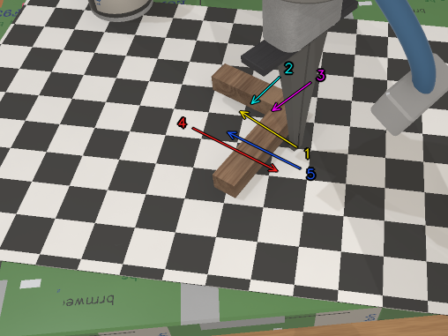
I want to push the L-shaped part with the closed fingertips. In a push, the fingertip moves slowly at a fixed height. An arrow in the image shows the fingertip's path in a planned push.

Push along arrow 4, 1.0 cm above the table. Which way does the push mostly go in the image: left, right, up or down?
right

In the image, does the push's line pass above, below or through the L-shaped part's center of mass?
Below it

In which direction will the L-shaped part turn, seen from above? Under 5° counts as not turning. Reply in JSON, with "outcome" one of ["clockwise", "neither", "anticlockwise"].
{"outcome": "anticlockwise"}
